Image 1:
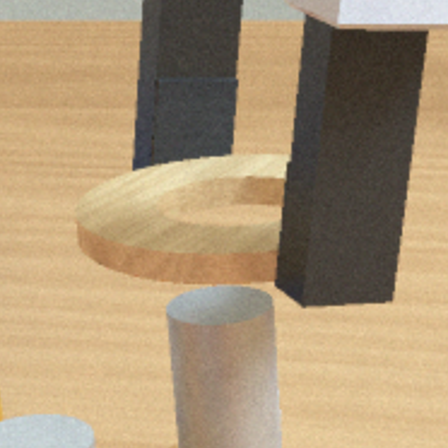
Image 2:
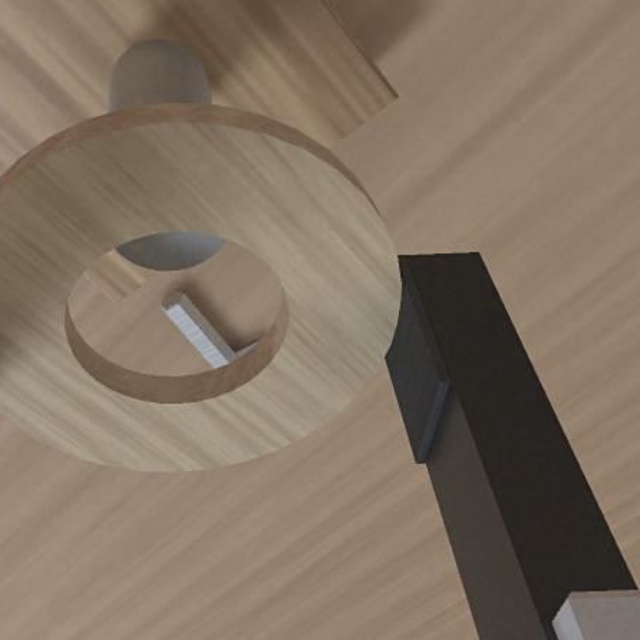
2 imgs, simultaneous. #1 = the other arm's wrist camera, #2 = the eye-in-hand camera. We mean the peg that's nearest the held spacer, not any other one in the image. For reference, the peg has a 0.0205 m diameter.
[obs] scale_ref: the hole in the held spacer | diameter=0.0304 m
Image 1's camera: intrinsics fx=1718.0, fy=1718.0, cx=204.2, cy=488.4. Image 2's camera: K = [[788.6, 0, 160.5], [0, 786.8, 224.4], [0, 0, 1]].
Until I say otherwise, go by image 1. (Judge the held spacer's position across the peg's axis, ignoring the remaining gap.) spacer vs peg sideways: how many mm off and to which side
4.6 mm, right
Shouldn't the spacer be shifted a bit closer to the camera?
Yes
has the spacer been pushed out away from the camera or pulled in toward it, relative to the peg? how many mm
pushed out away from the camera, 1.9 mm
